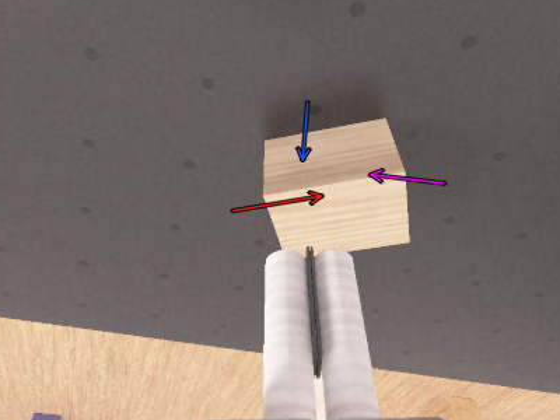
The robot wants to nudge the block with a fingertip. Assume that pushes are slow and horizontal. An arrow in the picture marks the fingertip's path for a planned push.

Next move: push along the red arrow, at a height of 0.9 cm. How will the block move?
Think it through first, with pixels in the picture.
The push goes from (232, 210) to (321, 196).
In the picture, it goes mostly right.
The center of mass is at (335, 190). Projected to the push's height, it's at (332, 175).
The push's line passes below the center of mass.
Pushing right, below the center of mass, turns it counterclockwise.
Answer: It slides, and turns counterclockwise by about 30° (seen from above).
